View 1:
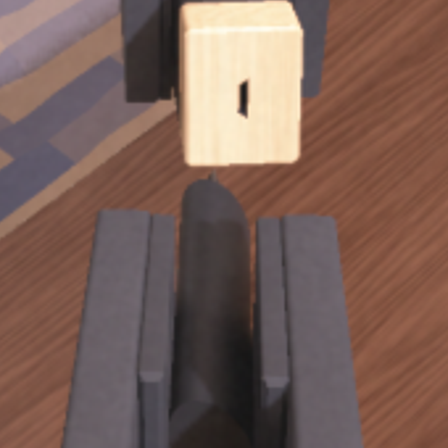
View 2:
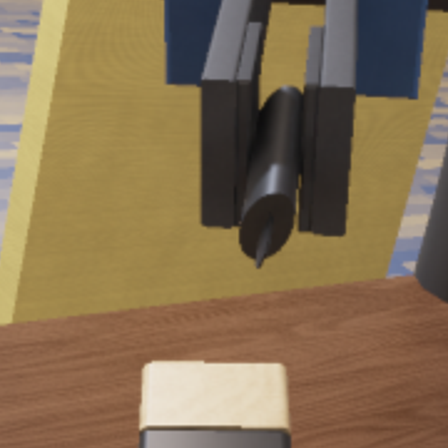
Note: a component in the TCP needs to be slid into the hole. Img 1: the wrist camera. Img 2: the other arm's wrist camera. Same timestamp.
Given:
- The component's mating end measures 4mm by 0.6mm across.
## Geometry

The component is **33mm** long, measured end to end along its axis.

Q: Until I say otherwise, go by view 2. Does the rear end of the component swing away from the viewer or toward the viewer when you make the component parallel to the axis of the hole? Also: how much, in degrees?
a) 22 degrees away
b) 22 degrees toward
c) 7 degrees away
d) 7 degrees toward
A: d

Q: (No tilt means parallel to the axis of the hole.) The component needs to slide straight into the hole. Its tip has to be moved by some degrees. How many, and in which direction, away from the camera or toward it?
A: 7 degrees, away from the camera.

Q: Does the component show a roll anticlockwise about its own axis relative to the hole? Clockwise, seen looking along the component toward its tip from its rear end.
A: Yes

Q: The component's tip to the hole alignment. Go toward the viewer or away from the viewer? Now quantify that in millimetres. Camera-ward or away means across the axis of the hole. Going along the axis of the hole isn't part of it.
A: Away, 2 mm

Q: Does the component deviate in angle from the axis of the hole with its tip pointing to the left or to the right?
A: Left

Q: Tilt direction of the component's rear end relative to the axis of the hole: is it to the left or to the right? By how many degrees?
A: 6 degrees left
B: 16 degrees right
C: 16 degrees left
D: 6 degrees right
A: D
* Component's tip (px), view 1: (216, 178)
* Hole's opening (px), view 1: (243, 98)
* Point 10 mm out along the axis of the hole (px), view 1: (255, 141)
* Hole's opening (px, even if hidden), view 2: (214, 420)
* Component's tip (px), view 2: (262, 261)
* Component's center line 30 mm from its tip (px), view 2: (279, 127)
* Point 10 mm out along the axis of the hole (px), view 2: (214, 344)
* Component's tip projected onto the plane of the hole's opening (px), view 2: (269, 408)
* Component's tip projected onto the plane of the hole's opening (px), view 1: (197, 85)

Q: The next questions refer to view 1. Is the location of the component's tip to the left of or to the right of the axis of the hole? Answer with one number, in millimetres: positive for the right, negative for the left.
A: -5

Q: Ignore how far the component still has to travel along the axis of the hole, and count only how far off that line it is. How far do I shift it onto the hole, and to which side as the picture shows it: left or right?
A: 5 mm to the right
